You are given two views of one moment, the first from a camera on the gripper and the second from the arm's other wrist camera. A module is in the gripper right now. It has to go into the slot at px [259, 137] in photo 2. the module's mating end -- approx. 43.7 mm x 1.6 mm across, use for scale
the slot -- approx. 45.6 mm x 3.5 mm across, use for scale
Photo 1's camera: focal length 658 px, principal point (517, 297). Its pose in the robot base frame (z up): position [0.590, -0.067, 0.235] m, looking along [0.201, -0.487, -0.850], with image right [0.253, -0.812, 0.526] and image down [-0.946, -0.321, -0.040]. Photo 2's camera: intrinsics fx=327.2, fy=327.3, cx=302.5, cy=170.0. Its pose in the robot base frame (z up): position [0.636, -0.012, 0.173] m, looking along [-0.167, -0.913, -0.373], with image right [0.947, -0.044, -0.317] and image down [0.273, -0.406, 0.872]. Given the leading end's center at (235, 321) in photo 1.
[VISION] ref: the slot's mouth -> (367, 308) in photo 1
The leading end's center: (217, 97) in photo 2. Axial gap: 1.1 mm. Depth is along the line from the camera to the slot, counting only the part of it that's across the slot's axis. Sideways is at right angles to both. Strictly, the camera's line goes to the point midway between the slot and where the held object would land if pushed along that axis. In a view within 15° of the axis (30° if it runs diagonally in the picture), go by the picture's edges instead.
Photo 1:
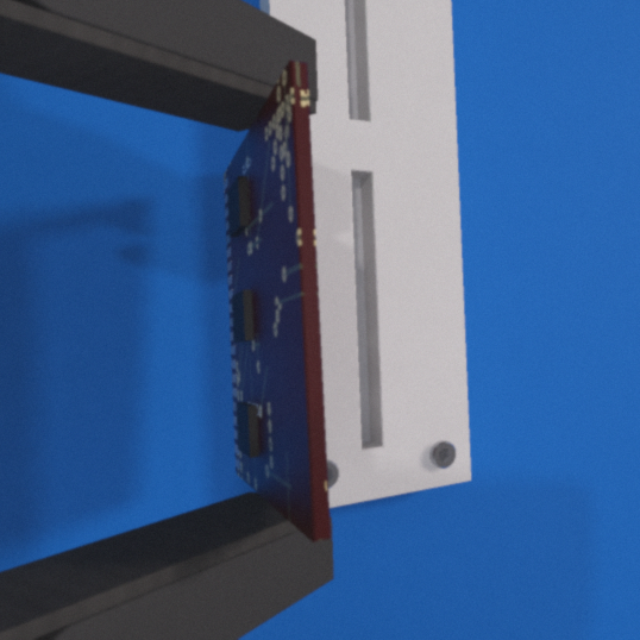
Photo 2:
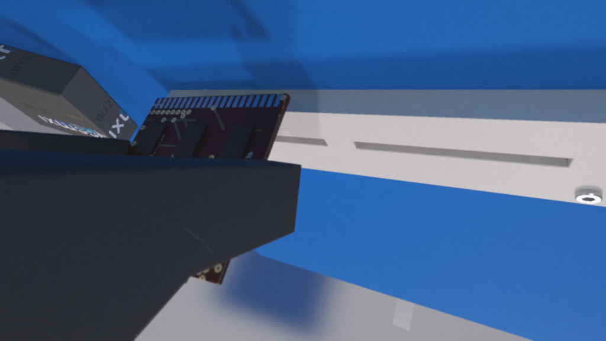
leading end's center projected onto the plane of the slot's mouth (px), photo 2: (218, 93)

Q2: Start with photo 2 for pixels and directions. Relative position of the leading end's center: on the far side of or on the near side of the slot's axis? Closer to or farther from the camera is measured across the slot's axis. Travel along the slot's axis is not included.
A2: near side

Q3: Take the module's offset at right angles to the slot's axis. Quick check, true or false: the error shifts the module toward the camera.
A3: True

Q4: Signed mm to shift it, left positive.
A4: -15.3 mm

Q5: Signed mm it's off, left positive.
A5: 15.3 mm
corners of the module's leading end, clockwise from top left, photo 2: (158, 97), (287, 92), (289, 97), (162, 101)
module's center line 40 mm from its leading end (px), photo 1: (301, 298)

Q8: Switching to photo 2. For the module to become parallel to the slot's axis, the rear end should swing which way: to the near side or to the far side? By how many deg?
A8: far side, 2°

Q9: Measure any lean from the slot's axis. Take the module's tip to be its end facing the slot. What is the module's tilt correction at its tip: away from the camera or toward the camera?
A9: The tip needs 2° toward the camera.

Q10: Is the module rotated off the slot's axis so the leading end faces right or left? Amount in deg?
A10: left, 2°

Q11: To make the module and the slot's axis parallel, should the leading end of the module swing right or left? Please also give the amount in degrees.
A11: right, 2°
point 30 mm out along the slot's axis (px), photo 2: (219, 227)
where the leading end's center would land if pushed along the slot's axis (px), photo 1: (234, 321)
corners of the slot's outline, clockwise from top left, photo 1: (351, 170), (372, 171), (382, 446), (362, 449)
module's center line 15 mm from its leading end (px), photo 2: (193, 145)

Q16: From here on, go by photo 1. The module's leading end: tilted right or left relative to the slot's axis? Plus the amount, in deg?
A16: 0°
